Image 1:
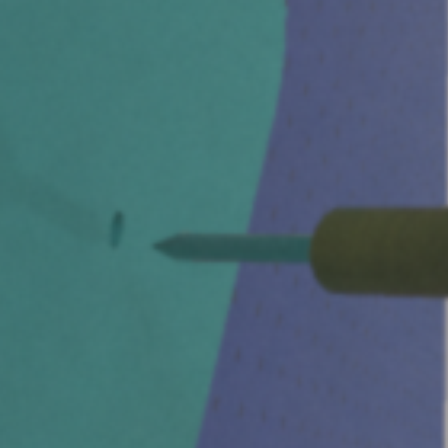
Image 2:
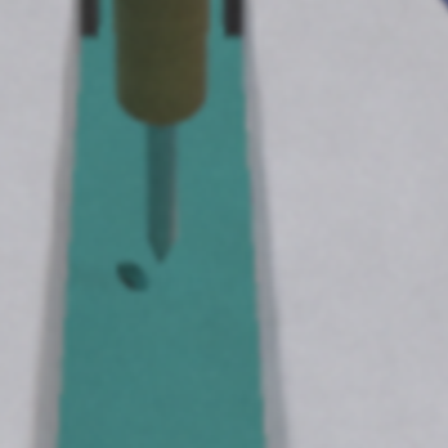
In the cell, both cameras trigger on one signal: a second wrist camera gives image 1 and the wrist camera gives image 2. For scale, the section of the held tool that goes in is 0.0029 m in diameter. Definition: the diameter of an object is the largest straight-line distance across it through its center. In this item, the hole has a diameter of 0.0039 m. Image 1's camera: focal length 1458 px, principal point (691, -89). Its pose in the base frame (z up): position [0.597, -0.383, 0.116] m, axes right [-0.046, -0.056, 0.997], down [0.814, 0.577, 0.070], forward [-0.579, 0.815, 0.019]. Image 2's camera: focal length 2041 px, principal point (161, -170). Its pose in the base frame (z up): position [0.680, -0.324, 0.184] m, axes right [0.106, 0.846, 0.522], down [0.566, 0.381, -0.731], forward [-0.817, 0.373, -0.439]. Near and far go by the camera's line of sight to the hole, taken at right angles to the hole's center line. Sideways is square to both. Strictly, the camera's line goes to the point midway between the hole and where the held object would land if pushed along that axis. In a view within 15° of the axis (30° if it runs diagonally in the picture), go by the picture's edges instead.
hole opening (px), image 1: (116, 229)
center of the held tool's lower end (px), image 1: (153, 246)
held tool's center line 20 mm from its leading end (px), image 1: (284, 248)
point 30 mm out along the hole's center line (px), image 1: (396, 248)
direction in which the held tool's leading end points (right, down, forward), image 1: [-0.85, 0.11, 0.52]
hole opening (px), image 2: (133, 276)
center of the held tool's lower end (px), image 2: (161, 262)
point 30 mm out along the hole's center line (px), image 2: (296, 75)
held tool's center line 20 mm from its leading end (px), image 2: (161, 142)
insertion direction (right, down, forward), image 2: [-0.52, 0.73, 0.44]
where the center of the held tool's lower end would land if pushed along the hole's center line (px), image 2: (140, 288)
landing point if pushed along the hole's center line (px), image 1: (114, 243)
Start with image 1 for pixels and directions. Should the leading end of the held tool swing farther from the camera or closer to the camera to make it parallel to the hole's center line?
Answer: closer
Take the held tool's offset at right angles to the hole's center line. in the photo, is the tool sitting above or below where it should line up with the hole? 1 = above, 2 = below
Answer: 2
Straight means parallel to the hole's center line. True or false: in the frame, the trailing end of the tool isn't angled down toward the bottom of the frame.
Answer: True
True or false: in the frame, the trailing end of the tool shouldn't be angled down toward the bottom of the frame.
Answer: False
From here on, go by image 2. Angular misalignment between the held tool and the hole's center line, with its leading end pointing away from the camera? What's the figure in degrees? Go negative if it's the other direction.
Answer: 27.8
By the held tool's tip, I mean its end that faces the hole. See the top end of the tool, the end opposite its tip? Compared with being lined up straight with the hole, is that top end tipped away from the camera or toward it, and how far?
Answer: Toward the camera, 27.8 degrees.
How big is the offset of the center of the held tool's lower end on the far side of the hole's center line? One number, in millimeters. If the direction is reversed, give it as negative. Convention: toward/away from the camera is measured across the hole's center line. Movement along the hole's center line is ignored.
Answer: -0.7
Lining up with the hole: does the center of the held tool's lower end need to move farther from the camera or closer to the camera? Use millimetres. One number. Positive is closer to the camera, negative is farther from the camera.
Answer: -0.7
